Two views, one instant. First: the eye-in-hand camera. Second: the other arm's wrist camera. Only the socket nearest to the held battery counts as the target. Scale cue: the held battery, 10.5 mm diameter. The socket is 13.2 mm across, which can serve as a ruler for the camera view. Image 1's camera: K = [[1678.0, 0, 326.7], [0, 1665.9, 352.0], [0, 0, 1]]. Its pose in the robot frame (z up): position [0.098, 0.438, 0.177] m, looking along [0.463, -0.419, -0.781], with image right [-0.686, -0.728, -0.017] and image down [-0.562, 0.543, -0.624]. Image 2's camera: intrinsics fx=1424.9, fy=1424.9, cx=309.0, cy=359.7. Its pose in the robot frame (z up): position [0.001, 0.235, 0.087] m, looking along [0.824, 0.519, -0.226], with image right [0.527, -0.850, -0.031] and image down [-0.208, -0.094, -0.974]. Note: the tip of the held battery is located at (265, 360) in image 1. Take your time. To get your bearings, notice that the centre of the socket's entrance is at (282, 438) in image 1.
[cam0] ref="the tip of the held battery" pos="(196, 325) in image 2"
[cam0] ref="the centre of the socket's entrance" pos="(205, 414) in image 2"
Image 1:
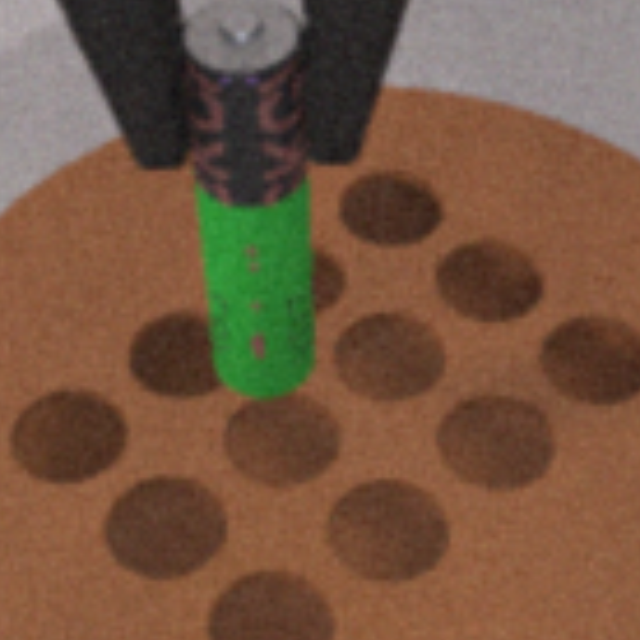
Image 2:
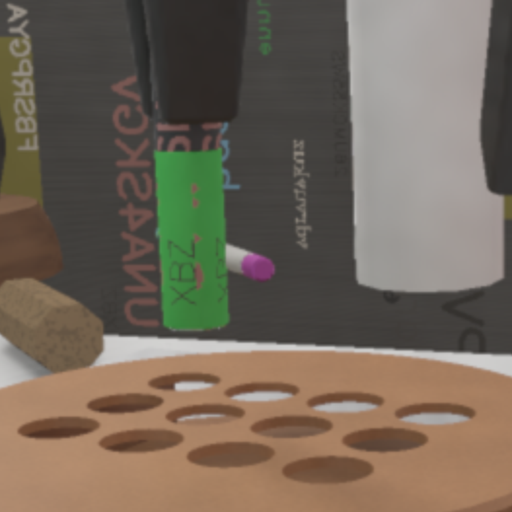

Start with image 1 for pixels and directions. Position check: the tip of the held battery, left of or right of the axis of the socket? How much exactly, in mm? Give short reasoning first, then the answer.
Bottom at (265, 360), socket at (282, 438)
Gap along the axis ≈ 14.8 mm
Pushed straight in, it lands at (271, 442)
Its miss has a component of 11.2 px left
Scale that way ≈ 9.03 px/mm
Offset = 11.2 / 9.03 = 1.2 mm
Answer: left, 1.2 mm
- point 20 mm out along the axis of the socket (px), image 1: (274, 324)
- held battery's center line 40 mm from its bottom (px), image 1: (244, 70)
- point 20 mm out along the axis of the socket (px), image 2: (199, 294)
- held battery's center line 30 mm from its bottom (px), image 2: (187, 138)
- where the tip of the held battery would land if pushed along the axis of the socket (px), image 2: (200, 412)
